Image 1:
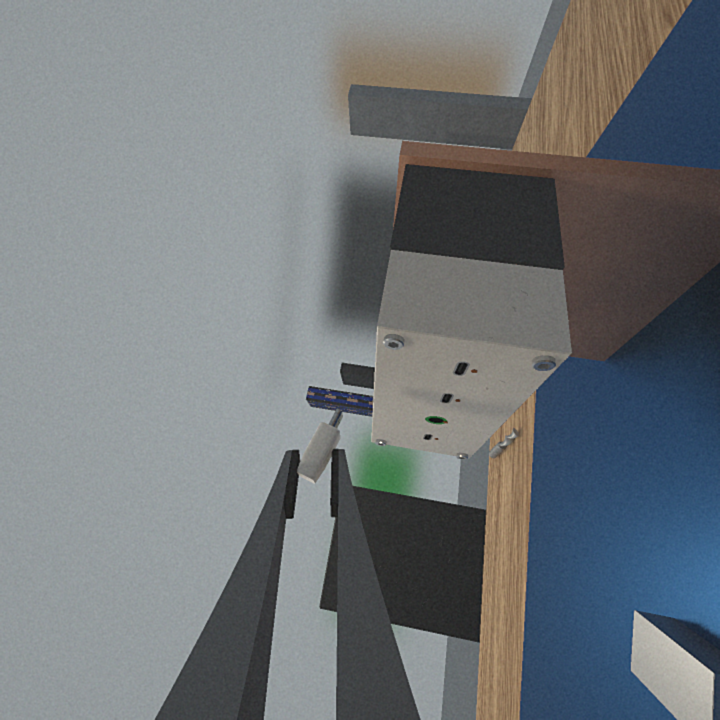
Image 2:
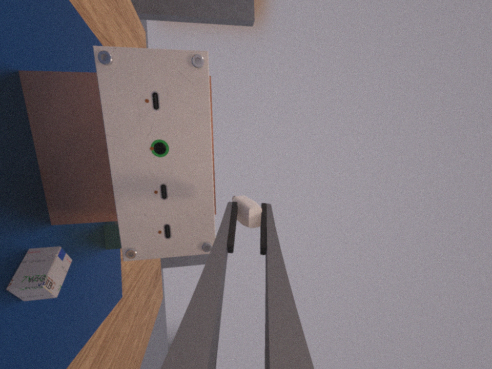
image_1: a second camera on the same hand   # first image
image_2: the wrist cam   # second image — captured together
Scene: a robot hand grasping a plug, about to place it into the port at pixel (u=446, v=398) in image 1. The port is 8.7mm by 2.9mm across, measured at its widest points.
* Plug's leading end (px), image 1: (339, 412)
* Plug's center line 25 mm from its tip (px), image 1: (306, 476)
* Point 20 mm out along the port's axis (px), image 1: (443, 449)
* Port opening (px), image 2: (163, 191)
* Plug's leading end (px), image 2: (234, 203)
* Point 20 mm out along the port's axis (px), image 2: (156, 202)
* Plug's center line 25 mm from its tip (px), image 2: (254, 217)
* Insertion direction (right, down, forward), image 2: [-0.16, -0.23, 0.96]
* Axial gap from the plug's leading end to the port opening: 14.3 mm
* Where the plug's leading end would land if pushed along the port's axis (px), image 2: (231, 195)
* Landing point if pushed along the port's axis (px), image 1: (347, 378)

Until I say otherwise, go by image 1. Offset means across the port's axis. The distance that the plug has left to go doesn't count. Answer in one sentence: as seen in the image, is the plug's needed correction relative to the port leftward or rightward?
Its needed correction is rightward.

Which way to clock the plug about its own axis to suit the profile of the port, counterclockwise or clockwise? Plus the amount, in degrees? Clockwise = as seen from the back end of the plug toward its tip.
Counterclockwise, 2 degrees

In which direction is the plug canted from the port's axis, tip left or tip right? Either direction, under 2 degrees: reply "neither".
Right

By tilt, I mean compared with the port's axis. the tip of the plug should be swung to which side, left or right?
left

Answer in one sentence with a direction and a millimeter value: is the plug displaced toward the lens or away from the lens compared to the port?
It is displaced 5.1 mm toward the lens.

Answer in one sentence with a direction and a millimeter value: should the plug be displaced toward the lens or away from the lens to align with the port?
It should be displaced 5.1 mm away from the lens.

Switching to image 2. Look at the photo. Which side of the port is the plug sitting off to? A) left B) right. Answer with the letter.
B
